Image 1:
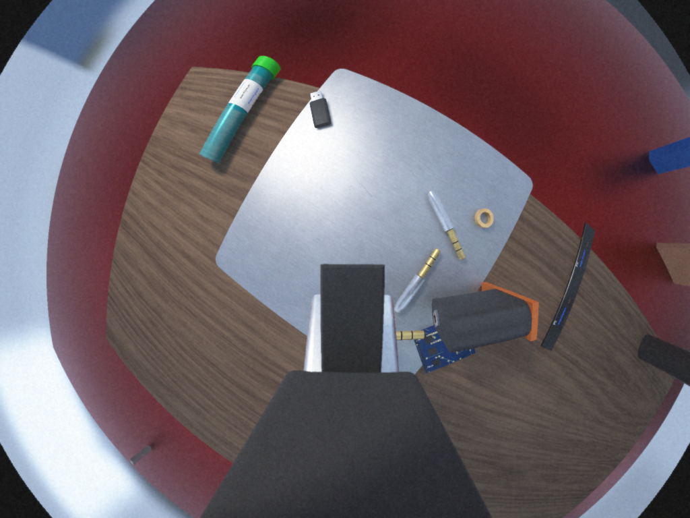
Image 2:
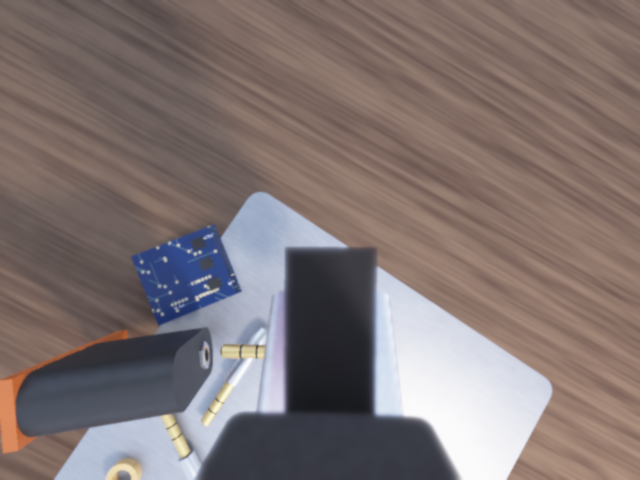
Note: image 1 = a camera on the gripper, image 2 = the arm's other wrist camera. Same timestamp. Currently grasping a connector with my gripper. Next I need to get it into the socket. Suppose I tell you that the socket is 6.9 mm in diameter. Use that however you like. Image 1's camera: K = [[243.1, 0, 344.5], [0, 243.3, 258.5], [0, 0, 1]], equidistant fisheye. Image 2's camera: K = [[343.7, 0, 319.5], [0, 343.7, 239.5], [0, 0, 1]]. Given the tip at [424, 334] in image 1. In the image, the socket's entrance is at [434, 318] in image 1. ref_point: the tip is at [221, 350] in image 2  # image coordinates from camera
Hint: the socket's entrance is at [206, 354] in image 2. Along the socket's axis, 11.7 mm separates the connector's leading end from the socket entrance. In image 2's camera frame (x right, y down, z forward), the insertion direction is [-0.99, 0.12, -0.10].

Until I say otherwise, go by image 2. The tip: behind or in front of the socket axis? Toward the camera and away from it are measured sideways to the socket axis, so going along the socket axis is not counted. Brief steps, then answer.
Image 2: tip at [221, 350], socket at [206, 354]
Image 1: tip at [424, 334], socket at [434, 318]
Let g be the gap along the axis, d the offset away from image 2's camera, and s the offset downward in image 2
s ≈ -0.6 mm
In image 2 it looks 6.9 mm out along the axis: 0.97 g + 0.24 d = 6.9
In image 1 it looks 10.1 mm across the axis (down is positive): -0.52 d - 0.85 s = 10.1
Solving: g = 11.7 mm, d = -18.4 mm
=> In front
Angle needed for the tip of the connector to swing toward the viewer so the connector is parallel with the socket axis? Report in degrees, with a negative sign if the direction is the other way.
5
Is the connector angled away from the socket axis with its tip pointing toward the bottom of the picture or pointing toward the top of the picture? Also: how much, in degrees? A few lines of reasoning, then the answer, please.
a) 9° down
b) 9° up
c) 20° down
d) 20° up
Tip at [221, 350]
10 mm back along its center line: [243, 351]
If it were straight, that would be at [243, 347]
The difference has a component of 3.5 px toward the bottom of the picture
At about 2.2 px/mm, that's 3.5 / 2.2 = 1.6 mm
Its back end leans asin(1.6 / 10) = 9° that way, so its tip points toward the top of the picture
=> b
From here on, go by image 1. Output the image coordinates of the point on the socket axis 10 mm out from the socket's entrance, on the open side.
[422, 320]
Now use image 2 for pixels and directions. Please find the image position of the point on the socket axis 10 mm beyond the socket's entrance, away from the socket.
[226, 351]
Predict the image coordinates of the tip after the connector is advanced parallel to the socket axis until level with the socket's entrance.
[196, 354]
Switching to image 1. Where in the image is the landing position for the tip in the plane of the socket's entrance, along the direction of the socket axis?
[440, 332]
